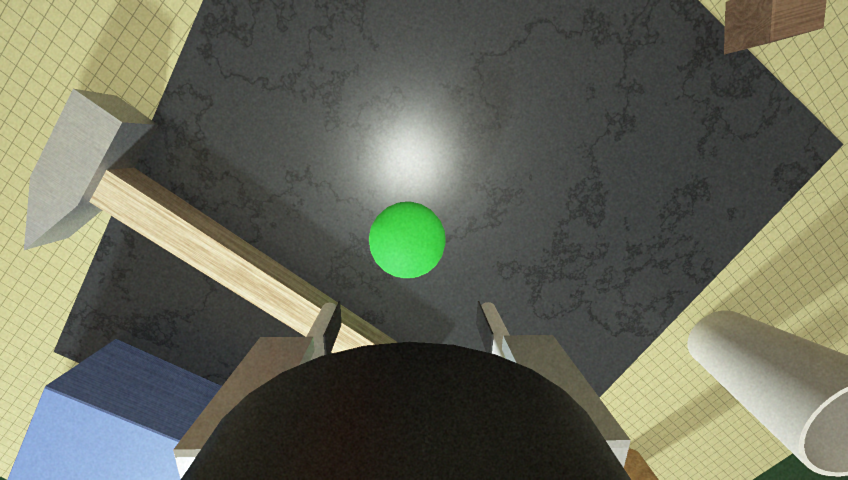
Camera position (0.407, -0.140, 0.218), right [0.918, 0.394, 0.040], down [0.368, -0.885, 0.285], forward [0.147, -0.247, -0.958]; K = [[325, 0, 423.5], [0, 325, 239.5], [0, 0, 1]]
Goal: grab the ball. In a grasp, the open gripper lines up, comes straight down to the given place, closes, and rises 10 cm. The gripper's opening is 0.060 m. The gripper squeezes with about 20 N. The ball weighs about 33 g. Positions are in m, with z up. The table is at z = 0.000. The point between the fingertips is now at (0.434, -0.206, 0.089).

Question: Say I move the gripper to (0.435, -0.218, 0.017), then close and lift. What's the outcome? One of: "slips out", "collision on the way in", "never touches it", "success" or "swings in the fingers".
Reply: slips out

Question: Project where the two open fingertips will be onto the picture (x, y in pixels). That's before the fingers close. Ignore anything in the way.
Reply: (359, 274) and (449, 274)

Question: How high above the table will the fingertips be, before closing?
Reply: 0.017 m

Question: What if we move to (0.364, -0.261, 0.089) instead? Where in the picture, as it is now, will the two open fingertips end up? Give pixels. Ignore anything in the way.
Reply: (152, 362) and (288, 361)

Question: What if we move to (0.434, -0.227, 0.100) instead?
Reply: (320, 367) and (462, 366)

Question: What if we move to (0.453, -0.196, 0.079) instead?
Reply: (392, 298) and (519, 298)

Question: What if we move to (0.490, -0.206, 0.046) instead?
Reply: (446, 308) and (546, 308)

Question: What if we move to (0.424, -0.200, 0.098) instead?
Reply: (319, 303) and (468, 302)

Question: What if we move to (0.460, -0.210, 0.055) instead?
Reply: (396, 304) and (504, 304)

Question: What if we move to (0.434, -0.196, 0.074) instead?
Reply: (354, 279) and (480, 279)

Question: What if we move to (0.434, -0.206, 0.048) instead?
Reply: (355, 276) and (462, 276)
